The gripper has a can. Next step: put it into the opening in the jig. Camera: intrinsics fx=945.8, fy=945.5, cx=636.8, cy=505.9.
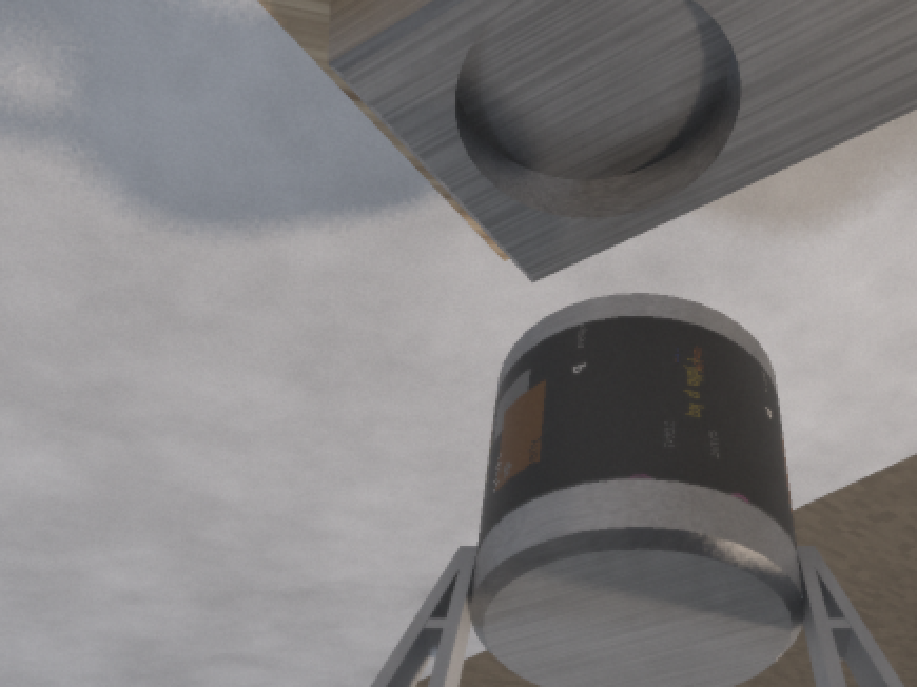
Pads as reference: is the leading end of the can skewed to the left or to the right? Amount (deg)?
0.0°
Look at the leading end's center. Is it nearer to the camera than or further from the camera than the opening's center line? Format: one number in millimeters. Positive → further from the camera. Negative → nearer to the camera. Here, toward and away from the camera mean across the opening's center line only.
13.3
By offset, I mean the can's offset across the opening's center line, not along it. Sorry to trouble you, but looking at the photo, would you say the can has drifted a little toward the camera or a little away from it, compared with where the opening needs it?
away
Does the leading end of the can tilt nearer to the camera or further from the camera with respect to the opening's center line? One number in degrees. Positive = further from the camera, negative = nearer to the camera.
9.7
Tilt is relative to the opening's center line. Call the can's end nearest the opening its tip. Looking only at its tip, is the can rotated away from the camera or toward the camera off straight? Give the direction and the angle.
Away from the camera, 9.7°
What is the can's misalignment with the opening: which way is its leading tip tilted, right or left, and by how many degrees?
Right, 6.1 degrees
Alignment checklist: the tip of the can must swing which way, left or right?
left
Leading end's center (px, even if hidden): (637, 393)
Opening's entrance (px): (599, 112)
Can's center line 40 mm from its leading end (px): (637, 588)
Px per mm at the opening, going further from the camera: 4.4
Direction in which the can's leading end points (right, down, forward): [0.00, -0.80, 0.60]
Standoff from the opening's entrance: 55.6 mm
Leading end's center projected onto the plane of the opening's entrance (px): (603, 167)
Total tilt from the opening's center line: 11.4°
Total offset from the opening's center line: 13.3 mm
